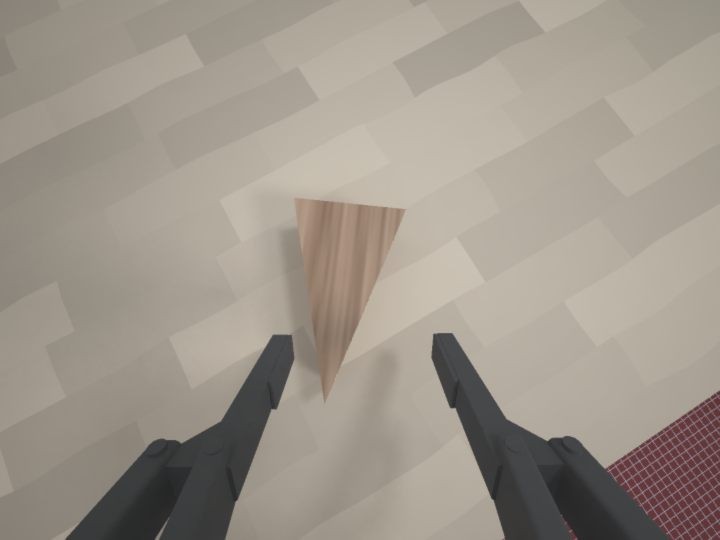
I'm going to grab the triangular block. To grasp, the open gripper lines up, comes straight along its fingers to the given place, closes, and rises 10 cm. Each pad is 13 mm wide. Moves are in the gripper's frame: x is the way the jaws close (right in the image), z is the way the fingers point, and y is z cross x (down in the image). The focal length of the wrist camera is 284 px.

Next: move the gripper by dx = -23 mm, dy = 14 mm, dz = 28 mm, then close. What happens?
It's held firmly, and lifts cleanly.
